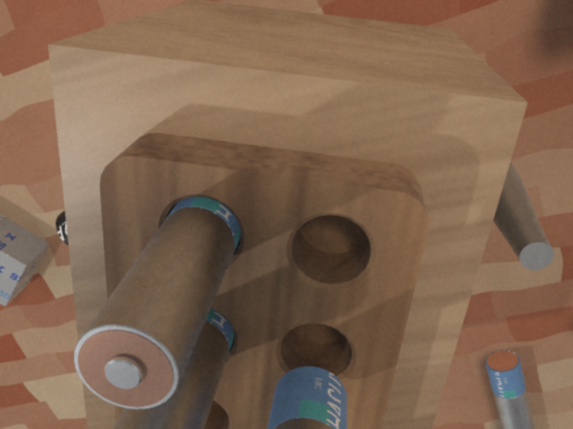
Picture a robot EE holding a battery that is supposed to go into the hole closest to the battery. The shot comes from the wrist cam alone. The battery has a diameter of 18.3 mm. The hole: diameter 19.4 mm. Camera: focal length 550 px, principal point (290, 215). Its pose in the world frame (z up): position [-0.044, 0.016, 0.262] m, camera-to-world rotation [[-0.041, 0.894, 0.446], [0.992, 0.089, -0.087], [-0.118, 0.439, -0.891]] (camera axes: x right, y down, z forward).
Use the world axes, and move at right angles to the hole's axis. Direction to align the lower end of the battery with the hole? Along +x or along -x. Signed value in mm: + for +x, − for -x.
-3.4

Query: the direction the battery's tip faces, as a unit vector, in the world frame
[0.15, -0.02, -0.99]

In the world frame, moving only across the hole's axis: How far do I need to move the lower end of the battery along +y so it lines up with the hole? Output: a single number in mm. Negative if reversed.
0.1

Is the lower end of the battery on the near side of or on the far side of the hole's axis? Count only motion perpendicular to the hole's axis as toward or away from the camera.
far side

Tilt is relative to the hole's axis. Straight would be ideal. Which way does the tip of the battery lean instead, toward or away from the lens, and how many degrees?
Away from the lens, 8°

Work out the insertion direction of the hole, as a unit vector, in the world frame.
[0.00, 0.00, -1.00]
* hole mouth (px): (315, 355)
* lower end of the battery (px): (310, 396)
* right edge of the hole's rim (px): (351, 359)
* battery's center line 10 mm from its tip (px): (308, 423)
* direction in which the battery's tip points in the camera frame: [0.09, -0.30, 0.95]
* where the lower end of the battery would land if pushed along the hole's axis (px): (314, 364)
